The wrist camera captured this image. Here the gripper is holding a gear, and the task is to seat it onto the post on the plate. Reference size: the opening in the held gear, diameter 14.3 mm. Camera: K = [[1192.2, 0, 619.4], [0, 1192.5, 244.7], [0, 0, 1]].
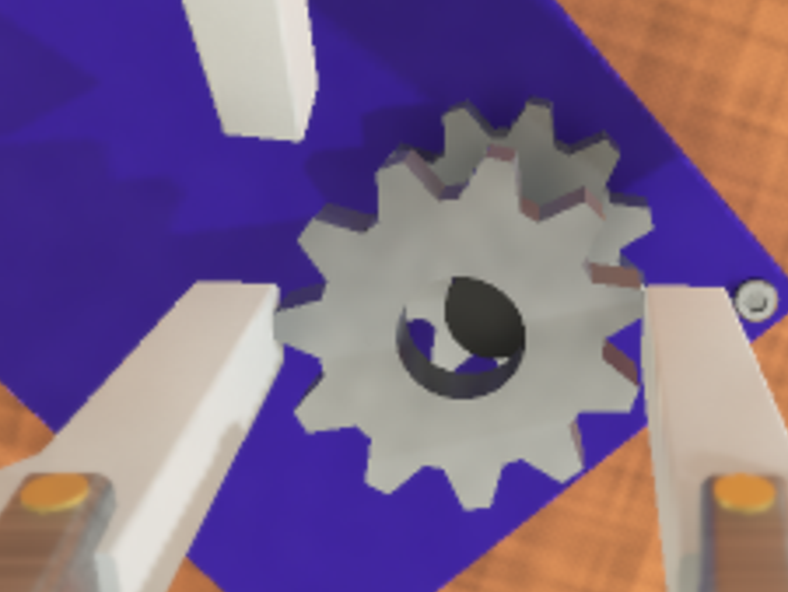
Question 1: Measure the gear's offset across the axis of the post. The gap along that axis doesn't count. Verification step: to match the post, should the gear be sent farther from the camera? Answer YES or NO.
NO
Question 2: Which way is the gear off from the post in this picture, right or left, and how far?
Left, 2.9 mm
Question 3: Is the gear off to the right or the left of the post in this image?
The left
